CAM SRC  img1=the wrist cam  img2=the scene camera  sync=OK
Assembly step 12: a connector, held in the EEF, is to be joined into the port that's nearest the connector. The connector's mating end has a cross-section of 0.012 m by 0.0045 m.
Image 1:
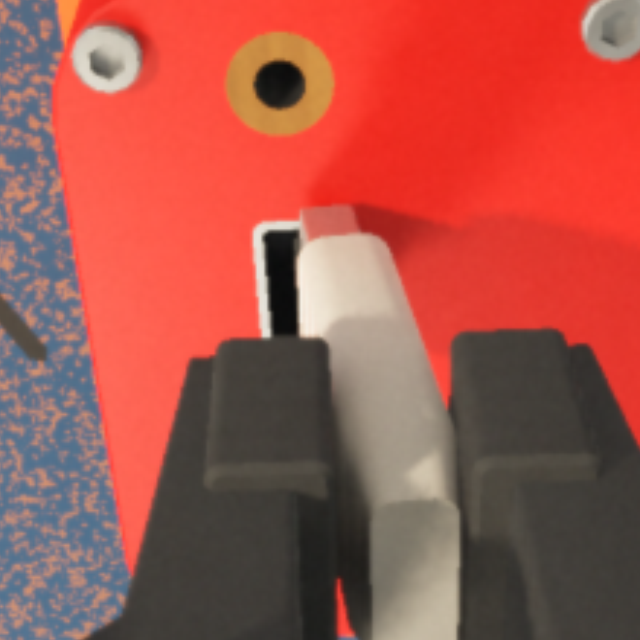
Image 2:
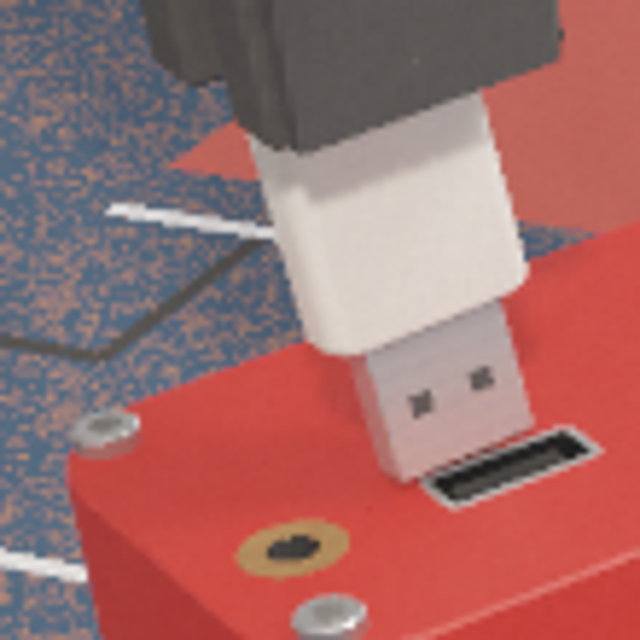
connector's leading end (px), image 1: x=327, y=270
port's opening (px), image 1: x=294, y=292
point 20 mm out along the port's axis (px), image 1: x=295, y=420
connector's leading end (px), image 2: x=457, y=448
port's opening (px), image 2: x=510, y=467
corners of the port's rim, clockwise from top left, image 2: x=426, y=482, x=563, y=430, x=594, y=452, x=455, y=504
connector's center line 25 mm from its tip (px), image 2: x=376, y=158
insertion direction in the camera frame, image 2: [0.09, 0.85, 0.52]
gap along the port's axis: 1.6 mm
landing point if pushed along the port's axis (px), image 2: x=460, y=465
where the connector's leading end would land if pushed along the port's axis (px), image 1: x=327, y=261
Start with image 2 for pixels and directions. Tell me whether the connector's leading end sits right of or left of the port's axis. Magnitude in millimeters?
left, 3.8 mm
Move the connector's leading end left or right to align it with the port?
right
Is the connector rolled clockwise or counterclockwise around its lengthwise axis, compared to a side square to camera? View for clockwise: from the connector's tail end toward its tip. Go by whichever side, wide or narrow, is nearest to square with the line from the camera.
counterclockwise
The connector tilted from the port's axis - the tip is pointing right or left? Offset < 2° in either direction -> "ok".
right
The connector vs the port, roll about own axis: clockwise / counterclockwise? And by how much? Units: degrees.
clockwise, 1.6°
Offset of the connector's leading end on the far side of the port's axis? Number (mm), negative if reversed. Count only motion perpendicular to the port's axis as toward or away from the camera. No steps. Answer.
1.6
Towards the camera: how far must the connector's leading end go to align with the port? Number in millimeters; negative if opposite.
1.6
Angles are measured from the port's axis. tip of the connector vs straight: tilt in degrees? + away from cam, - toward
-3.9°
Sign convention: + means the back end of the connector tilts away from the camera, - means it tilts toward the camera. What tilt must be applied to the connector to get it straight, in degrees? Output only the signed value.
-3.9
